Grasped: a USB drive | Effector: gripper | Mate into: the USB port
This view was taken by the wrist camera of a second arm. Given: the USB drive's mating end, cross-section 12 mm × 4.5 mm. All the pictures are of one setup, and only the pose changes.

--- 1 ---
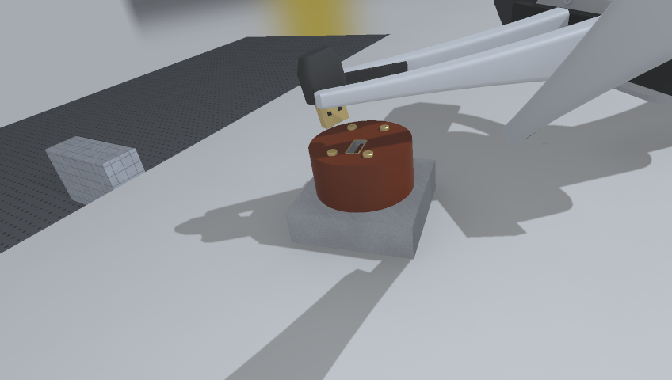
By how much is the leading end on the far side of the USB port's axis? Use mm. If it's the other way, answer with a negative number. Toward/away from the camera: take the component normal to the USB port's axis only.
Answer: +3
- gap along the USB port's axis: 11 mm

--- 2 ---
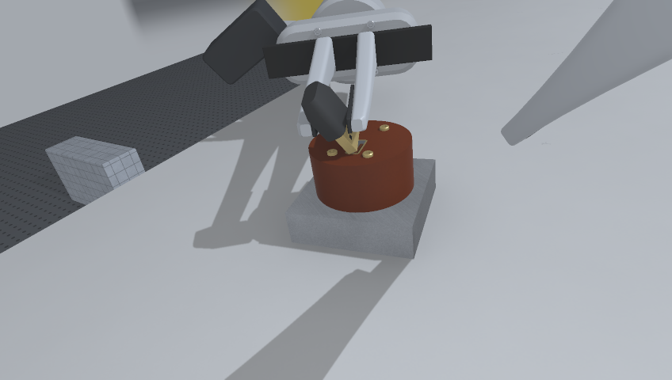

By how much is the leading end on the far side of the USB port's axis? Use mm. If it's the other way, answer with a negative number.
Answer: -2
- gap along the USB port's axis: 3 mm

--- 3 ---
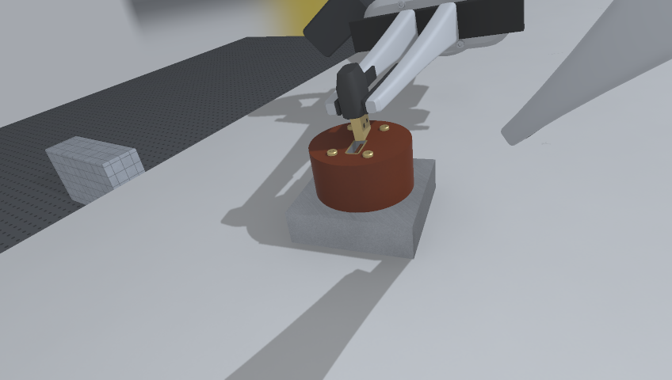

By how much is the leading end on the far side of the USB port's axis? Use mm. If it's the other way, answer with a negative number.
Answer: +8
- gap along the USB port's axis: 2 mm

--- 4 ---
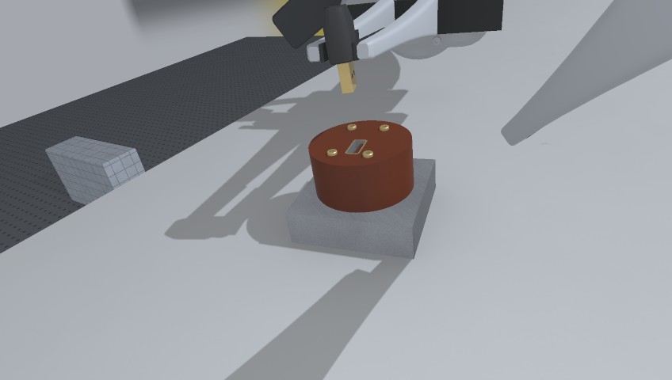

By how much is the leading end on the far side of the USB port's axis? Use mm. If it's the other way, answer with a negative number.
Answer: -2
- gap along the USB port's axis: 26 mm

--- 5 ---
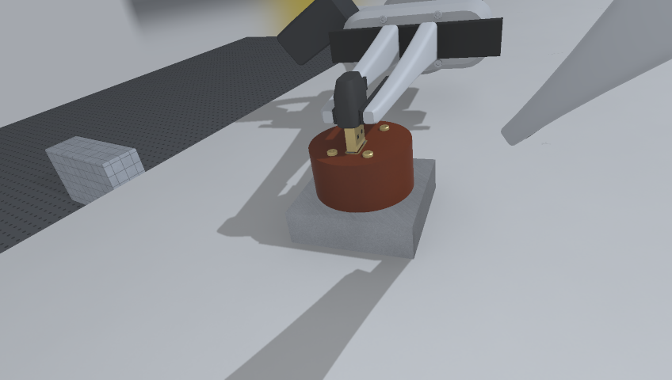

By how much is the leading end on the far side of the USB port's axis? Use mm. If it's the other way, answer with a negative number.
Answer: 0
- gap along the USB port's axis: 0 mm

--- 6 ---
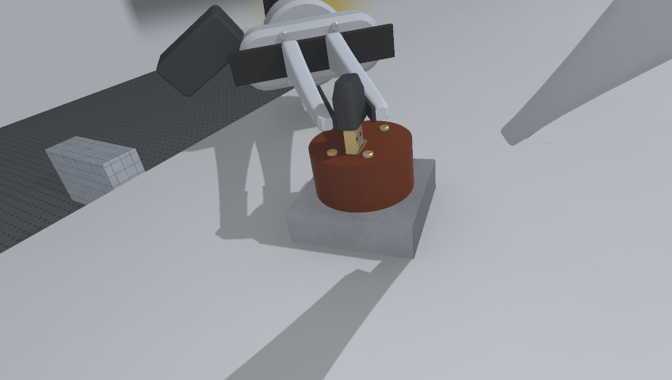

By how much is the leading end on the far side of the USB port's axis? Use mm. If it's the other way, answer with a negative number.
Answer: -2
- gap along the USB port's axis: 0 mm

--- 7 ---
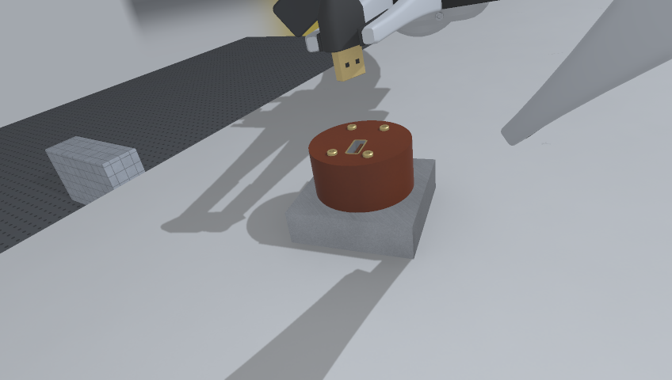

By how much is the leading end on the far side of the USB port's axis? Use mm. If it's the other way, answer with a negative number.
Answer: +3
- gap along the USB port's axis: 30 mm
